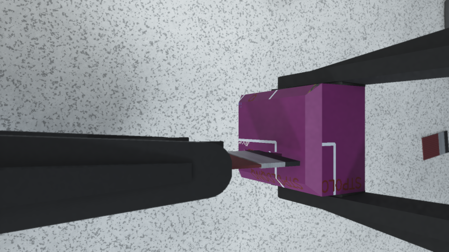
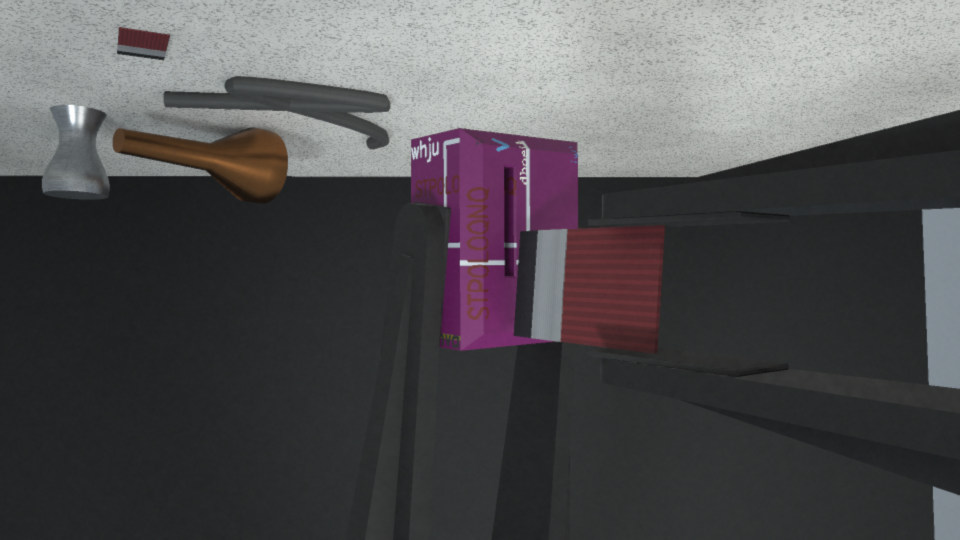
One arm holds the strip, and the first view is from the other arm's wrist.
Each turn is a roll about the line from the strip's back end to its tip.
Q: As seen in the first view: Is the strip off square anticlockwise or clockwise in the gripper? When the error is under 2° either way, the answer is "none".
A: clockwise

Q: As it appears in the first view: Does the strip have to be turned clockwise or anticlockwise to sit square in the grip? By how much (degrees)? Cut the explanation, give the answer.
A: anticlockwise, 4°
